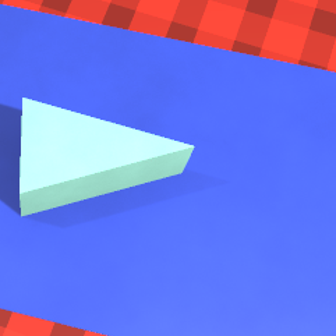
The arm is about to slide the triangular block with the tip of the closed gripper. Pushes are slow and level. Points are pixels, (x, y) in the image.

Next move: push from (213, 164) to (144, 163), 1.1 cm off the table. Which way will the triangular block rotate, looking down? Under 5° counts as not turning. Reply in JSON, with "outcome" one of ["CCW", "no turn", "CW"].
{"outcome": "no turn"}
